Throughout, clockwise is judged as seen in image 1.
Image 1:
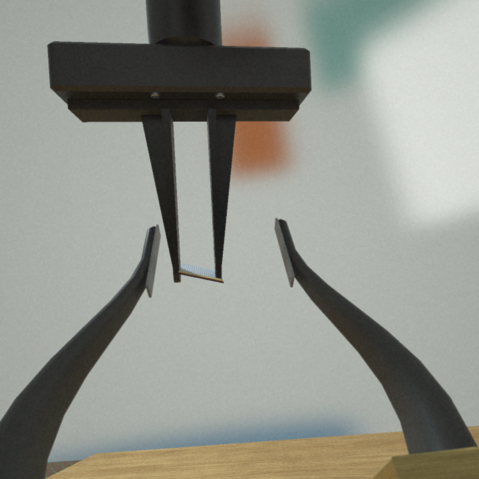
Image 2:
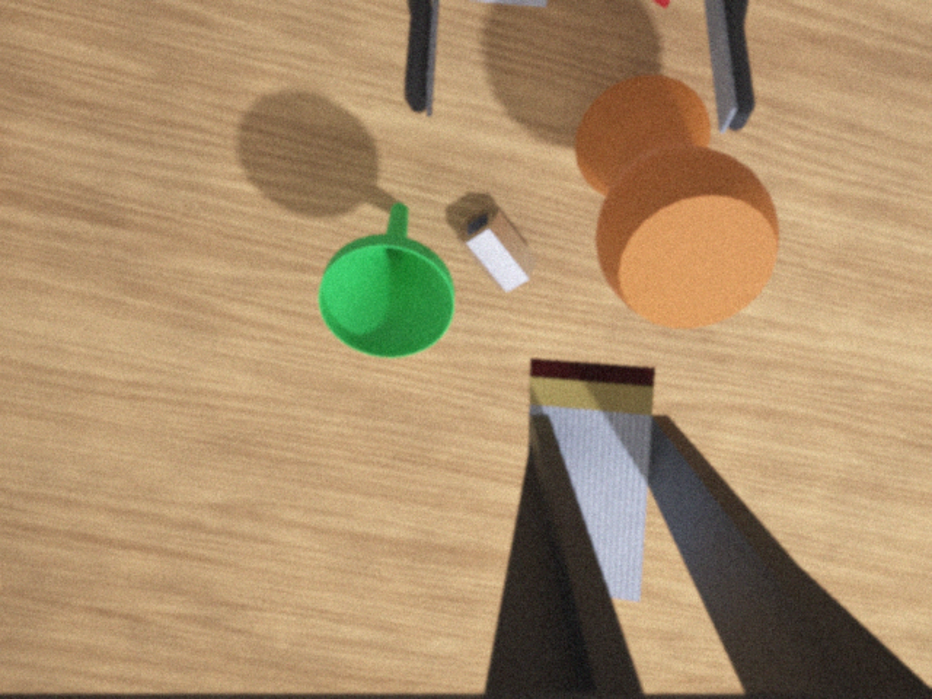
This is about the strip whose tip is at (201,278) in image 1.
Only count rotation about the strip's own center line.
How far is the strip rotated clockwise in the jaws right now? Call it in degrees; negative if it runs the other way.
16
